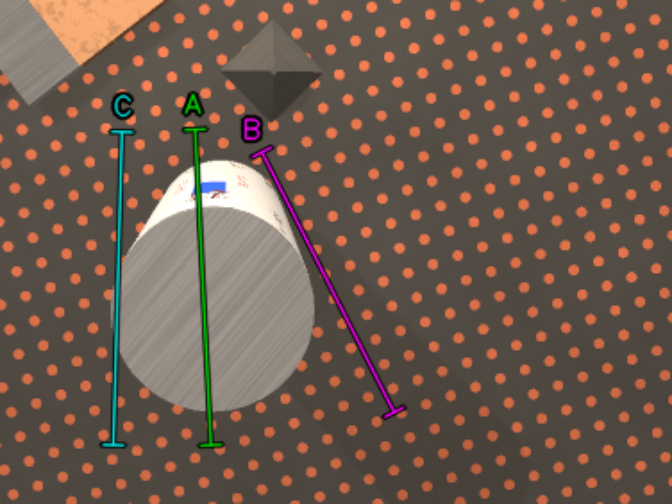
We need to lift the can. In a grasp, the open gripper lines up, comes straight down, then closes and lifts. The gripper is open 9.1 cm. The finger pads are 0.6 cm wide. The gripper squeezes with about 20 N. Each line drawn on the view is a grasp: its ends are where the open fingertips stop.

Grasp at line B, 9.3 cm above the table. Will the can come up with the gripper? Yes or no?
No
